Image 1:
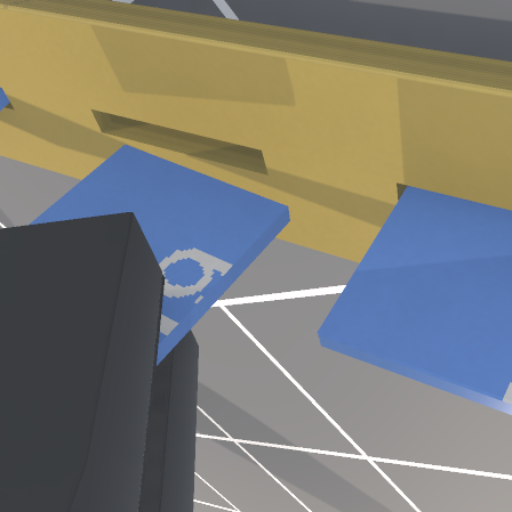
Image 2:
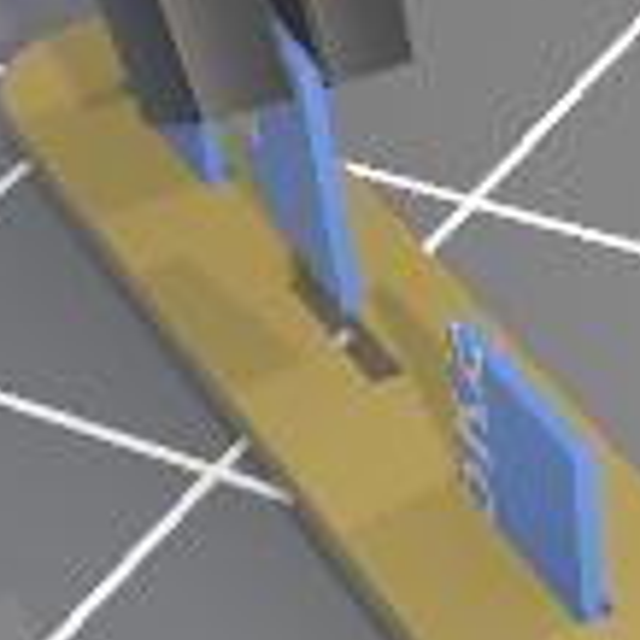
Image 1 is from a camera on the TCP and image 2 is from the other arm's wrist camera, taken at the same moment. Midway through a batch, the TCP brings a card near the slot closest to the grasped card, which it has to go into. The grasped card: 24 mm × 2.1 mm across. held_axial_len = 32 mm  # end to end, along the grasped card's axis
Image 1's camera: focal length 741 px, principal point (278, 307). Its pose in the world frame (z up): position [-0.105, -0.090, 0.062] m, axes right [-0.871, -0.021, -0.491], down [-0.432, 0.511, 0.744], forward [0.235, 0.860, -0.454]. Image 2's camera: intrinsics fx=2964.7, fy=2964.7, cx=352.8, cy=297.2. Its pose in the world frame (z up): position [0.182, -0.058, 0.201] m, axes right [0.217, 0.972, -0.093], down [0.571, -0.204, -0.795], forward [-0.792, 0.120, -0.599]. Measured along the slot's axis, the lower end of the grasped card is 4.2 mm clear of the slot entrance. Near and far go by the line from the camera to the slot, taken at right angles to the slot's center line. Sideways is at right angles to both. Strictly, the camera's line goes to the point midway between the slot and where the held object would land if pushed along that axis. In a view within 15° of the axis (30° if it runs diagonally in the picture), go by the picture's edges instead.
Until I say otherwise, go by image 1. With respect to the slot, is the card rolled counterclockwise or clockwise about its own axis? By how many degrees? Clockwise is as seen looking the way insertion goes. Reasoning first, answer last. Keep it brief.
Across its leading end, its midline runs from (128, 150) to (290, 212)
Matched to the slot, that would run from (129, 153) to (289, 209)
So it's rolled about 2° clockwise
Final answer: Clockwise, 2°
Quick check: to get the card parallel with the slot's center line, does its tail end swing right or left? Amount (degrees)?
Right, 6°
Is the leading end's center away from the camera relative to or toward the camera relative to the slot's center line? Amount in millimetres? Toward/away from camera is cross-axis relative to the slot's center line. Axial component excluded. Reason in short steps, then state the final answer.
Image 1: leading end at (204, 179), slot at (175, 140)
Image 2: leading end at (305, 247), slot at (334, 313)
Let g be the gap along the axis, d the offset away from image 1's camera, and s the offset to the right in image 1
s ≈ 5.4 mm
In image 1 it looks 1.1 mm out along the axis: 0.84 g + 0.53 d - 0.02 s = 1.1
In image 2 it looks -2.2 mm across the axis (right is positive): 0.93 d + 0.36 s = -2.2
Solving: g = 4.2 mm, d = -4.5 mm
Final answer: Toward, 4.5 mm
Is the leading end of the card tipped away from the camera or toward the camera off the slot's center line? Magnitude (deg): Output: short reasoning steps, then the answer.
If it were straight, the card would be seen about 58° from end-on
It's seen about 58° from end-on
Its tail end leans 58 - 58 = 0°
Final answer: 0°
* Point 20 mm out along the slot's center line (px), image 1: (73, 258)
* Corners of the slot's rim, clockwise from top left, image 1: (90, 109), (261, 150), (268, 175), (101, 132)
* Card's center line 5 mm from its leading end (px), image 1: (176, 205)
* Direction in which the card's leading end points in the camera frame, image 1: [0.57, -0.67, 0.48]
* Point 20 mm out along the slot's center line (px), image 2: (315, 157)
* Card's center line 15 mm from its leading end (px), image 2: (284, 140)
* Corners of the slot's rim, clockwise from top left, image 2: (266, 259), (297, 247), (406, 371), (373, 384)
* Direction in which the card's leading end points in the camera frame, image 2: [0.13, 0.72, 0.68]
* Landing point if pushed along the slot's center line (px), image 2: (309, 279)
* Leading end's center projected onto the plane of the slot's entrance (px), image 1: (223, 155)
